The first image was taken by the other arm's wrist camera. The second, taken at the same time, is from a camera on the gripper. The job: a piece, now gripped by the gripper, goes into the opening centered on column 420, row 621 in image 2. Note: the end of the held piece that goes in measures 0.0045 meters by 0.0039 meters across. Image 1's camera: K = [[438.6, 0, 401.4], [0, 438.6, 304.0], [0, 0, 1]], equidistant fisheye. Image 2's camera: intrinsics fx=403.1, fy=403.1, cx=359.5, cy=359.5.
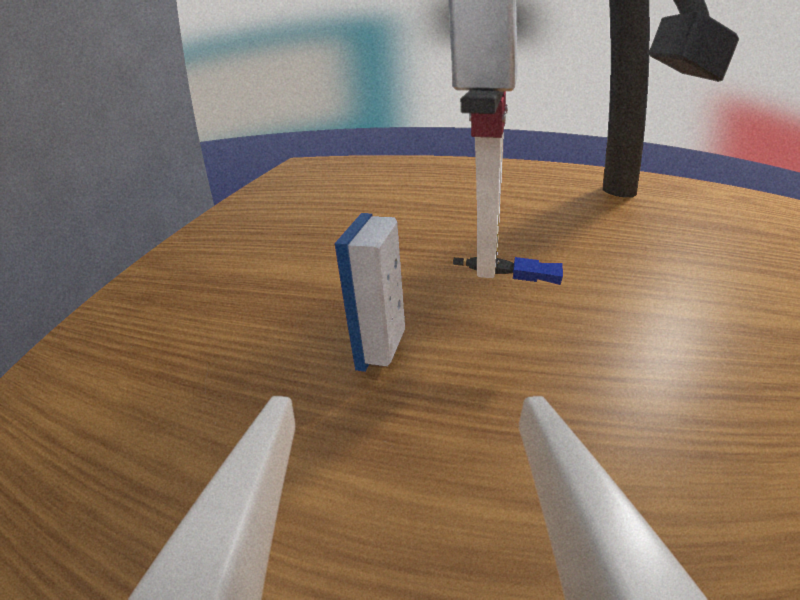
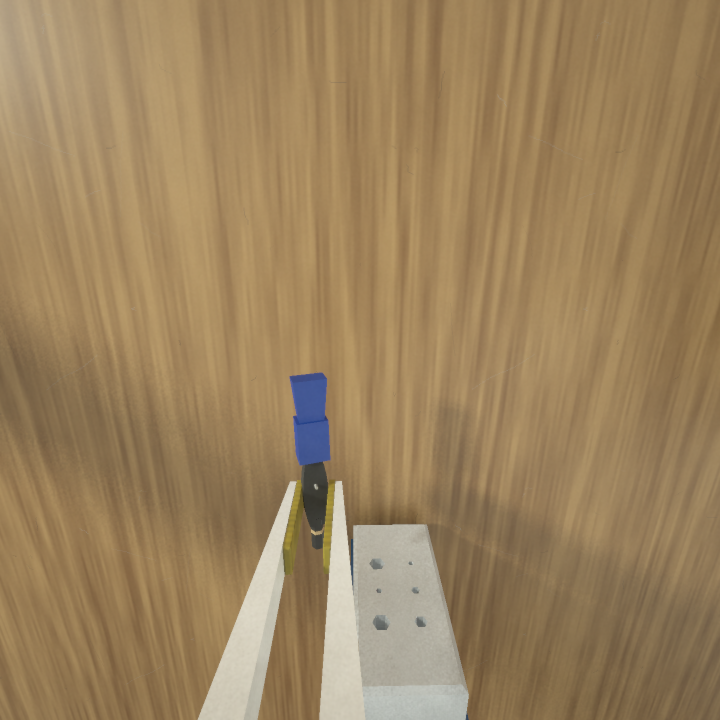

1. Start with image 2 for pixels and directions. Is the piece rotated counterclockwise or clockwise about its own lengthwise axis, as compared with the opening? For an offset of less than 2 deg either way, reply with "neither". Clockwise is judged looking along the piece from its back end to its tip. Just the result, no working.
Counterclockwise
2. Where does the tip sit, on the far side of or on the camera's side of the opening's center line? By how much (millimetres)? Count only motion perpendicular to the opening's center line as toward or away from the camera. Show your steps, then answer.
Image 2: tip at (318, 545), opening at (420, 621)
Image 1: tip at (453, 260), opening at (388, 277)
Let g be the gap along the axis, d the offset away from image 2's camera, and s the offset to the right in image 2
s ≈ -36.6 mm
In image 2 it looks 16.8 mm out along the axis: 0.63 g + 0.77 d + 0.13 s = 16.8
In image 1 it looks 36.0 mm out along the axis: 0.96 g + 0.14 d - 0.25 s = 36.0
Solving: g = 27.1 mm, d = 5.8 mm
Answer: Far side, 5.8 mm
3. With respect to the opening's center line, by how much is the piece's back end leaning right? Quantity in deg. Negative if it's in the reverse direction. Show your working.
Tip at (318, 545)
50 mm back along its center line: (310, 413)
If it were straight, that would be at (313, 417)
The difference has a component of 4.1 px left
At about 3.17 px/mm, that's 4.1 / 3.17 = 1.3 mm
Its back end leans asin(1.3 / 50) = 1° that way, so its tip points right
Answer: -1
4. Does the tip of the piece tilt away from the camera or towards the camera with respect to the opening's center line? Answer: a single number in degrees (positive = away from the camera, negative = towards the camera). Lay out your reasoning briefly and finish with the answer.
If it were straight, the piece would be seen about 47° from end-on
It's seen about 50° from end-on
Its back end leans 50 - 47 = 3° away from the camera, so its tip points towards the camera
Answer: -3
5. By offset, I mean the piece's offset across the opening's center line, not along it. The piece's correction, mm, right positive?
36.6 mm
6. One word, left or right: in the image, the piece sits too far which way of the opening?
left
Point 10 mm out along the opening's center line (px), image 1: (407, 278)
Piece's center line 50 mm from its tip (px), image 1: (540, 271)
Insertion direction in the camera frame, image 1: [-0.96, -0.09, 0.25]
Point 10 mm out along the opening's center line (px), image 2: (422, 600)
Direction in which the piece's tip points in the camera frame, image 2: [0.02, 0.96, 0.27]
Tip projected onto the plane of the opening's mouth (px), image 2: (320, 603)
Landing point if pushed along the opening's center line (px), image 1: (407, 257)
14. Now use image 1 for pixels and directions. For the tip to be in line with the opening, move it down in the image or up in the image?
Down
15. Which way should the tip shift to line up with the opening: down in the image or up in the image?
Down
